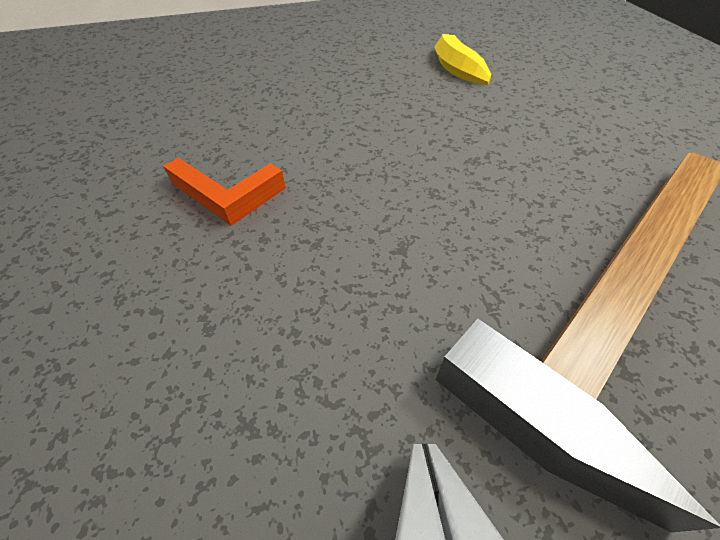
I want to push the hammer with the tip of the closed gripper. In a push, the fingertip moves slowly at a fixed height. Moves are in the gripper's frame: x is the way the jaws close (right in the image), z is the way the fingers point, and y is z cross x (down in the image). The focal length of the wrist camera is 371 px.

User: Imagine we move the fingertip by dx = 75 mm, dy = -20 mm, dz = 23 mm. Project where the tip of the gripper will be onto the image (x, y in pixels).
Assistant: (565, 390)

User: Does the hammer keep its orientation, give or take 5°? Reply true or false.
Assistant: true

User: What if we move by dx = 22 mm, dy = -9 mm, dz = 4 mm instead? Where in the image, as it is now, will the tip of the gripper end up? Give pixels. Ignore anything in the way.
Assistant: (469, 430)

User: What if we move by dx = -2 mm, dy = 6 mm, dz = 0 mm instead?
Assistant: (419, 466)

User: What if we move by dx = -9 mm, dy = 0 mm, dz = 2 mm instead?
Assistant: (403, 451)

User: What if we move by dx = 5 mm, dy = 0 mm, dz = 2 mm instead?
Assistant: (434, 452)
